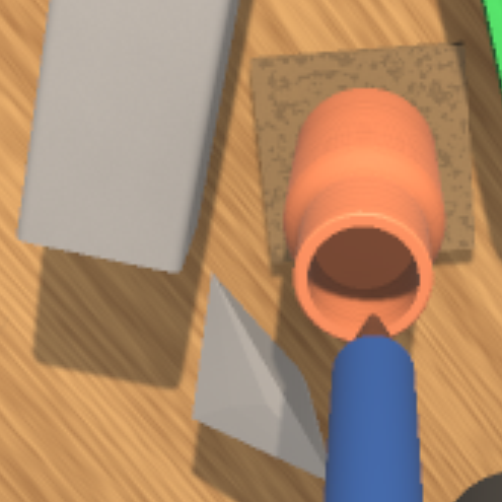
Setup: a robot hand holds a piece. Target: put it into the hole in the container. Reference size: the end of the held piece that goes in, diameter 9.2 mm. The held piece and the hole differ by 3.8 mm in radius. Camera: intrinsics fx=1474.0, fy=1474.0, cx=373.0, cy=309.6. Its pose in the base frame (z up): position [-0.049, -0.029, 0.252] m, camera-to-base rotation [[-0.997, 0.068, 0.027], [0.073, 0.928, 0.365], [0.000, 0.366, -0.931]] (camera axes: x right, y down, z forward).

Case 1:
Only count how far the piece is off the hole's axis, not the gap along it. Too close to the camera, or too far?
Too far.
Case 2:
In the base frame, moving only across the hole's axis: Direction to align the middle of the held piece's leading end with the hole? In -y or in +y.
-y
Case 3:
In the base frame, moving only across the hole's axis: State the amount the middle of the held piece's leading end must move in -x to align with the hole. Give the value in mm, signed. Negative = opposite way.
-1.3
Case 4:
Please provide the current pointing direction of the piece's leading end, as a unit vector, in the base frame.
[0.00, 0.00, -1.00]
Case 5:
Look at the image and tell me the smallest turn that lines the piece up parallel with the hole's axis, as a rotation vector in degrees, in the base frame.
[0, 0, 0]
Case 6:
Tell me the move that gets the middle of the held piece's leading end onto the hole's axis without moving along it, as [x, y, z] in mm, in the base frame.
[1.3, -3.7, 0.0]
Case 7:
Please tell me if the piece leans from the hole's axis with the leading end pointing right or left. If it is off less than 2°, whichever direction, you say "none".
none
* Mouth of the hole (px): [363, 279]
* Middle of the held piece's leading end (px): [373, 319]
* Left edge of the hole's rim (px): [307, 279]
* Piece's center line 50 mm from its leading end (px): [373, 482]
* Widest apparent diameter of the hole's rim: 112 px
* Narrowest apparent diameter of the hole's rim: 105 px
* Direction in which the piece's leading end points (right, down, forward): [0.00, -0.37, 0.93]
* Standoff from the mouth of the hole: 7.1 mm
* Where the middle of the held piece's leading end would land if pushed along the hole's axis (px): [373, 302]
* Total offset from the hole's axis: 3.9 mm
